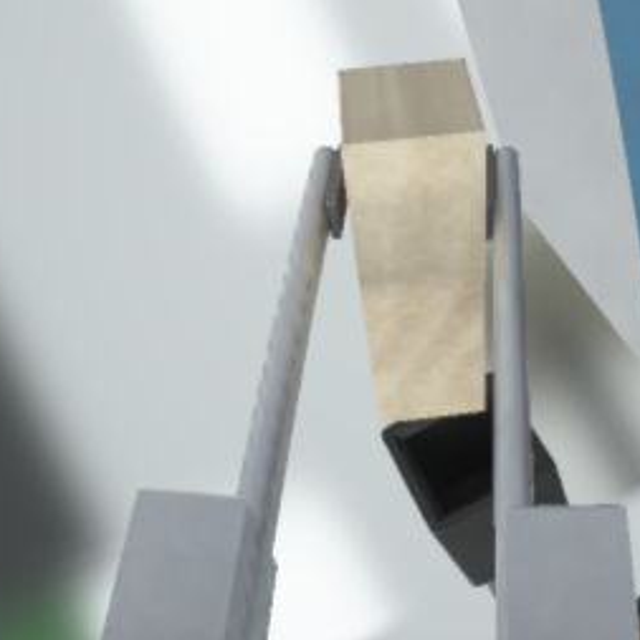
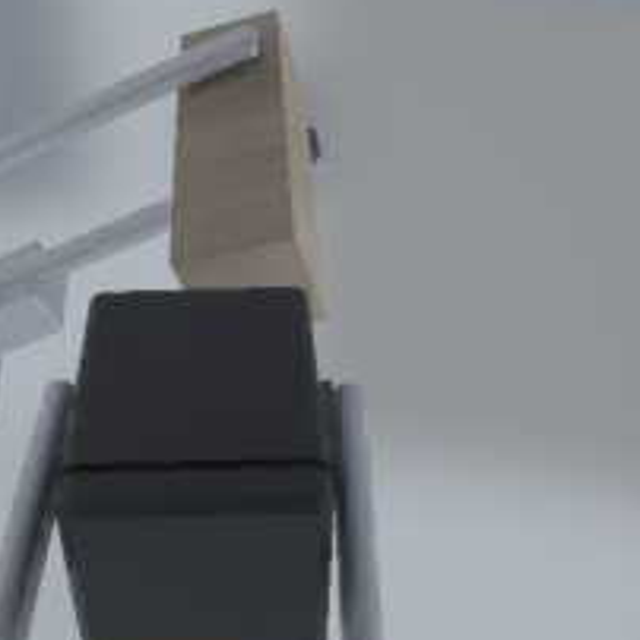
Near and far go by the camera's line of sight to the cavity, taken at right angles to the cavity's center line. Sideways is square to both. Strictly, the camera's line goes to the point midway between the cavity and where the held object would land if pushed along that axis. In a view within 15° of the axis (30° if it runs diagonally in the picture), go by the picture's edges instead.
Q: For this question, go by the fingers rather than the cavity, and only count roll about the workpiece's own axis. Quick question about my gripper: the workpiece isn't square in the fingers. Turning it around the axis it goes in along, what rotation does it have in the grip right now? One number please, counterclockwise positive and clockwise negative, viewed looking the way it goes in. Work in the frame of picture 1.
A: 10°
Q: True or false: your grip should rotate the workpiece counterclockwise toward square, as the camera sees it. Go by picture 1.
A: False
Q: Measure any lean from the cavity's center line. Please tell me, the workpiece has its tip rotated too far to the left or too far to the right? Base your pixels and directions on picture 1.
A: Too far to the left.
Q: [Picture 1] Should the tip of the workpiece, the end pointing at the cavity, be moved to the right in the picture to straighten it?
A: Yes
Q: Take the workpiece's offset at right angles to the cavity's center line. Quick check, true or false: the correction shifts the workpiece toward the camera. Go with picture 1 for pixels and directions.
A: True
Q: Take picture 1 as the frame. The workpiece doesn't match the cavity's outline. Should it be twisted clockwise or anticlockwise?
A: anticlockwise
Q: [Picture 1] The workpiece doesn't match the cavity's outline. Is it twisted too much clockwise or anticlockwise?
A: clockwise
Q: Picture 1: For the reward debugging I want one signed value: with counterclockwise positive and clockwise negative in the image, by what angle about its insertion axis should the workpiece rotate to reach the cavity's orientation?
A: 17°
